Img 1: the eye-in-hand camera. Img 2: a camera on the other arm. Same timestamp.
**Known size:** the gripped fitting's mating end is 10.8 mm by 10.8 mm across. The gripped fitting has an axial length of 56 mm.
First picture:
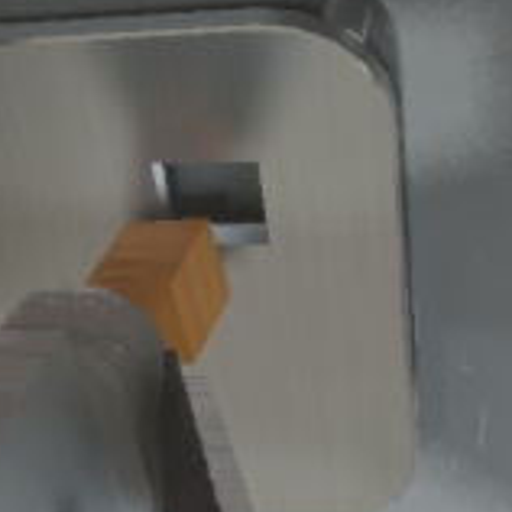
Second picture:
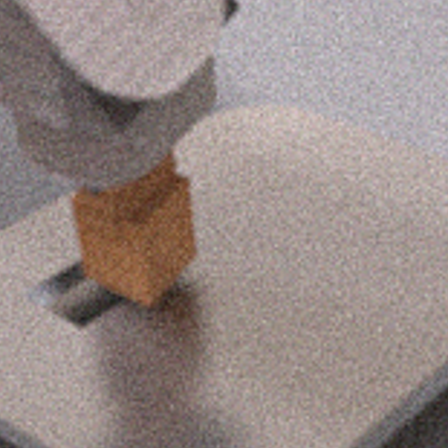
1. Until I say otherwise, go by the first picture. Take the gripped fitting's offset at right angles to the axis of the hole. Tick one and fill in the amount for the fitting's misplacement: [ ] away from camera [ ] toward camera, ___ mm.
Away from camera, 7.7 mm

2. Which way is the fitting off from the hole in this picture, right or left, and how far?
Left, 2.1 mm

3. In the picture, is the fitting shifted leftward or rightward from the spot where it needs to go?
It's shifted leftward.

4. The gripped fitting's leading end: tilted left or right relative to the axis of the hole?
Right

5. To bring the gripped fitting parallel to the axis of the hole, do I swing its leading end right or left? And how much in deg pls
Left, 10°

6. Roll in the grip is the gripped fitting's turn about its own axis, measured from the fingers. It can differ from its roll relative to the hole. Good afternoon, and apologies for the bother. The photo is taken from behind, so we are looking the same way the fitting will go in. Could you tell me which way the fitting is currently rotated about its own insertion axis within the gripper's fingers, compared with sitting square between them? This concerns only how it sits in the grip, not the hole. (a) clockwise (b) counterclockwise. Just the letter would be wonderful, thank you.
b

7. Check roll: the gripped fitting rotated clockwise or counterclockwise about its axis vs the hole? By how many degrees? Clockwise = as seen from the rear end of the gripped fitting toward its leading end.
Counterclockwise, 8°

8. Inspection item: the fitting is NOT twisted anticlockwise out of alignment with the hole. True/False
False

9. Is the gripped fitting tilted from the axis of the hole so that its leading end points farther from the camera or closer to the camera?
Farther

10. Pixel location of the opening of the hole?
[211, 204]

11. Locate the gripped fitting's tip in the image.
[179, 256]

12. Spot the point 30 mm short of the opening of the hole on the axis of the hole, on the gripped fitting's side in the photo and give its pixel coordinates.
[165, 391]

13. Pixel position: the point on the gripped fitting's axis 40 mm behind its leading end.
[46, 477]

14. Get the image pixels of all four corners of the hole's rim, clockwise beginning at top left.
[151, 163], [258, 161], [270, 244], [168, 244]

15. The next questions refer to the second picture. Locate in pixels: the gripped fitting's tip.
[142, 268]

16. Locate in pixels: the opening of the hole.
[84, 290]

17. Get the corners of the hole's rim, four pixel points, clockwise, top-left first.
[19, 295], [87, 254], [150, 284], [82, 328]

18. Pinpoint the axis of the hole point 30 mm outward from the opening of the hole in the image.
[52, 83]

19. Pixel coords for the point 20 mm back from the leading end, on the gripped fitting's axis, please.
[125, 152]

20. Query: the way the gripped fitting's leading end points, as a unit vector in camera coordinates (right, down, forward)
[0.02, 0.69, 0.73]

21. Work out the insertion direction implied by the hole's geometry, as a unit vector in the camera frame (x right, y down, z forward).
[0.03, 0.81, 0.58]

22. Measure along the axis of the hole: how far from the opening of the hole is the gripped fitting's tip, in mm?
1.8 mm

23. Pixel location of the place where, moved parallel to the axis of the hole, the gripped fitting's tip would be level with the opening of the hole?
[143, 279]

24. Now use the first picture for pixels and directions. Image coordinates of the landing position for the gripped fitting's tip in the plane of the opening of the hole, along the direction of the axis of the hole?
[182, 247]
